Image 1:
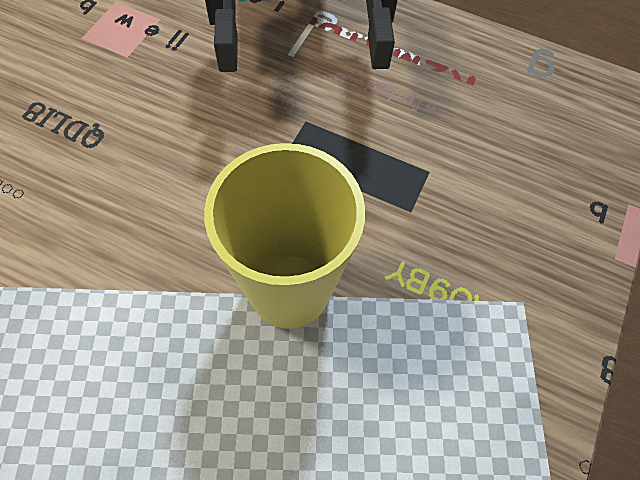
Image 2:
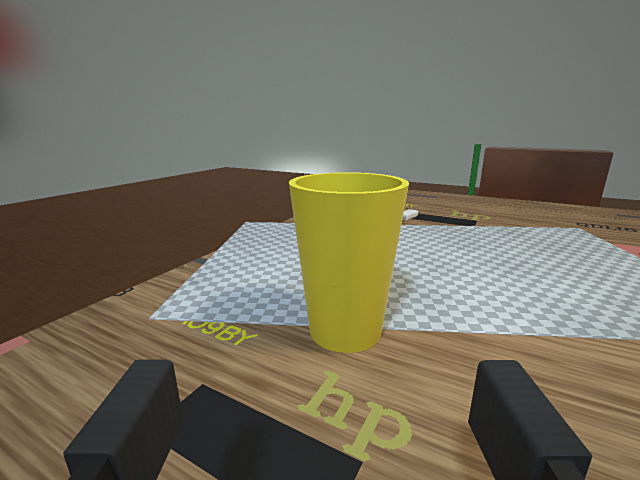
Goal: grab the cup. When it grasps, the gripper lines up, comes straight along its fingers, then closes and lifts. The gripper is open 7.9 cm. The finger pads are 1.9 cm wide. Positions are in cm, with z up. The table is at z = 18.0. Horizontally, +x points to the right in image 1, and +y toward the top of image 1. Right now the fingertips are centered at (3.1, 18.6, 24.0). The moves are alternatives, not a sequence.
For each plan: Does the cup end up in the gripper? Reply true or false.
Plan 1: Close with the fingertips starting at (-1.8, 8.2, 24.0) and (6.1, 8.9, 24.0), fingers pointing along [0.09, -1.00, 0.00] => false
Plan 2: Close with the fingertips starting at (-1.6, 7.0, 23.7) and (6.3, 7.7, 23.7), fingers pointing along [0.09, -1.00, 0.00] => true
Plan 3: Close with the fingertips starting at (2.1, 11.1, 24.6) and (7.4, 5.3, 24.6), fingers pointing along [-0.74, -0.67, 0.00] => false
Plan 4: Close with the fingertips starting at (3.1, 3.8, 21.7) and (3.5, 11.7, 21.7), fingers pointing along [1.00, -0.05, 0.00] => true
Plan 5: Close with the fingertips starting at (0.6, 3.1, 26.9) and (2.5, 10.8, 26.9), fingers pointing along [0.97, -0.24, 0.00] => true
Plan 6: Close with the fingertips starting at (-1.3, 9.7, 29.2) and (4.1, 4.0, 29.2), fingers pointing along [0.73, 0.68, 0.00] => false
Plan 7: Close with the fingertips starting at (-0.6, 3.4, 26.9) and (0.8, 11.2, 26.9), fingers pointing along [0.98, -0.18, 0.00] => false
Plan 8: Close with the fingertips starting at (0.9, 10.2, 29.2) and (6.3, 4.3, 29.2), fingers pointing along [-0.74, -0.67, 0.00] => false
